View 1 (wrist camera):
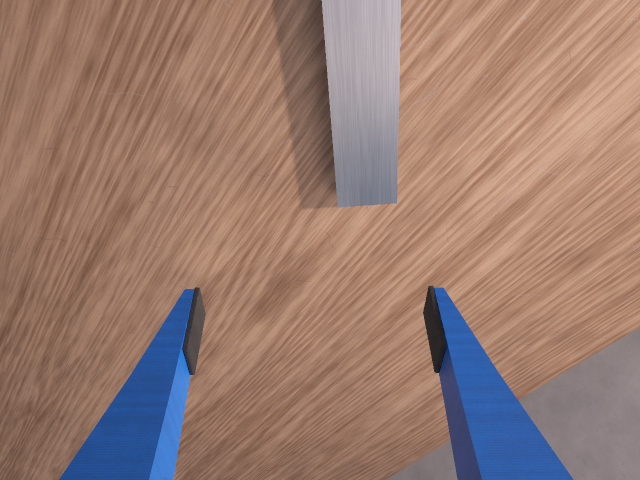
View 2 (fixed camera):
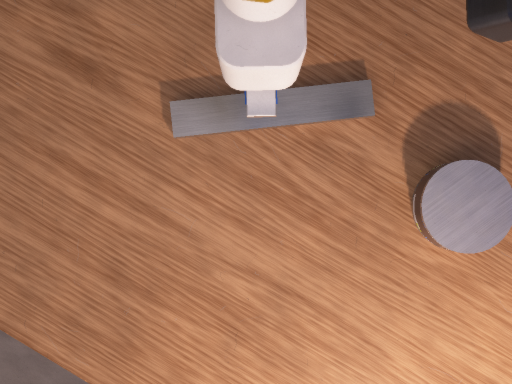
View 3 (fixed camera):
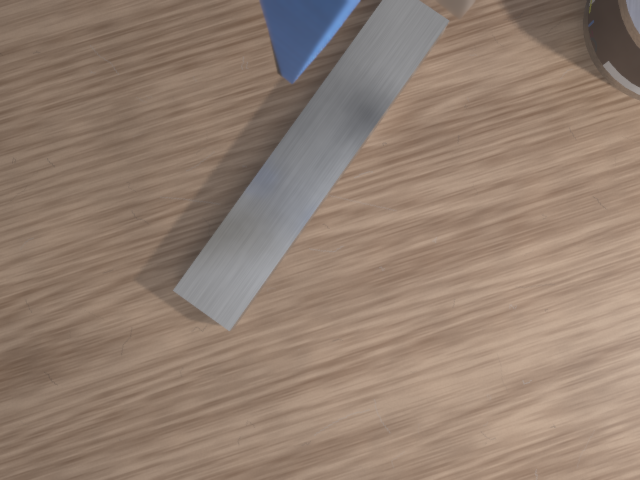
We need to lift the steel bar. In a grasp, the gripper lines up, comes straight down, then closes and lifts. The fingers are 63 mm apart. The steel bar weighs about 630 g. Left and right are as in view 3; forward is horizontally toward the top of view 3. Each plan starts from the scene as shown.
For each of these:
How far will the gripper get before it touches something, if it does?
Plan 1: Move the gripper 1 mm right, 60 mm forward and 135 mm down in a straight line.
All the way
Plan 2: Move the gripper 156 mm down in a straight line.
About 142 mm
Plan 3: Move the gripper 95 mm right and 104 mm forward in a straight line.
All the way
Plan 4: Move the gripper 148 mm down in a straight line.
About 142 mm
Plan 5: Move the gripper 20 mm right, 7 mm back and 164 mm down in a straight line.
About 156 mm
